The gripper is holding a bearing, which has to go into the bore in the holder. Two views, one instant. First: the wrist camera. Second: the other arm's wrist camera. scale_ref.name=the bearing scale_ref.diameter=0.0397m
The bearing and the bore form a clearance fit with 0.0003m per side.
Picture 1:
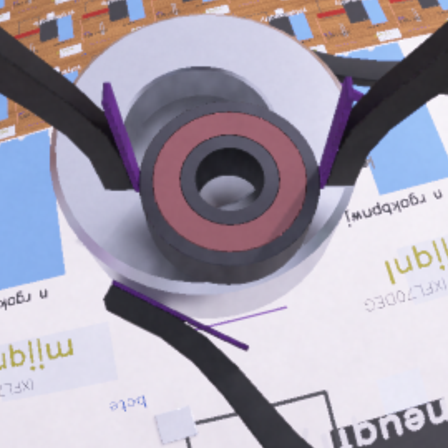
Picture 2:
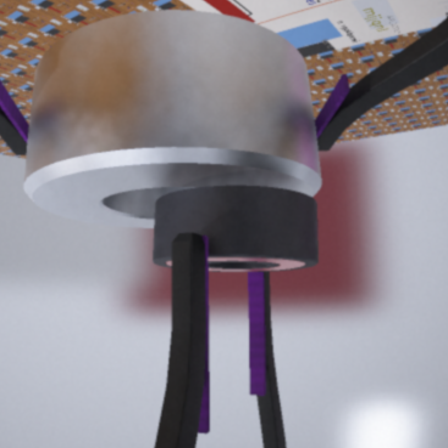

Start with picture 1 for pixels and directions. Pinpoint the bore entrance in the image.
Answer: [198, 134]
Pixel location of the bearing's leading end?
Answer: [228, 204]
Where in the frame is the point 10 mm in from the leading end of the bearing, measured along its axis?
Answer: [229, 186]
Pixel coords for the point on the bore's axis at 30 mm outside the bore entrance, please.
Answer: [190, 72]
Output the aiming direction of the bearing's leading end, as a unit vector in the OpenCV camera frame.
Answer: [0.00, 0.39, 0.92]
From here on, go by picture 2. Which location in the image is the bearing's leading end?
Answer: [236, 206]
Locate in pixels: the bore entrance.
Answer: [174, 205]
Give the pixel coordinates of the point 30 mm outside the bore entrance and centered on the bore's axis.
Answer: [175, 313]
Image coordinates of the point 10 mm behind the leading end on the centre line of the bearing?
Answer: [235, 246]
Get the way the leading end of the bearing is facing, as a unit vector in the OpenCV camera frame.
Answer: [0.04, -0.95, 0.31]
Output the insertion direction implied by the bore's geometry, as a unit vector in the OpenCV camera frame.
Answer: [-0.01, -0.95, 0.30]
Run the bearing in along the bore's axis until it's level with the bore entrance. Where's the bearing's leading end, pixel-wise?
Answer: [235, 191]
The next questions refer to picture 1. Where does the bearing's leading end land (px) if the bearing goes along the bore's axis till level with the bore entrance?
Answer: [228, 209]
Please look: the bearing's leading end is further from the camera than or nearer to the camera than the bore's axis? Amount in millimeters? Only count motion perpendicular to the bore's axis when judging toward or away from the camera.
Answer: 21 mm nearer
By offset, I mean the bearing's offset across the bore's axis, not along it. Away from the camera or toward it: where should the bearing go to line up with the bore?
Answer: Away from it
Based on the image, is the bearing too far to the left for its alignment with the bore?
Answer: No
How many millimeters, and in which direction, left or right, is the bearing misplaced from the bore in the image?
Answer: 6 mm, right
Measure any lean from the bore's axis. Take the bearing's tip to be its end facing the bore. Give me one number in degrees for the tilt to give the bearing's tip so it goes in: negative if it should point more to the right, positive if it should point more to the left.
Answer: -2°
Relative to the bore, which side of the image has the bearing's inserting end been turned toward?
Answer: Left
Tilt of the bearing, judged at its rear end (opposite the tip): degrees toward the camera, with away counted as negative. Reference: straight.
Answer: -2°
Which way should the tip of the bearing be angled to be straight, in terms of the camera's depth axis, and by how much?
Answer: Away from the camera, 2°
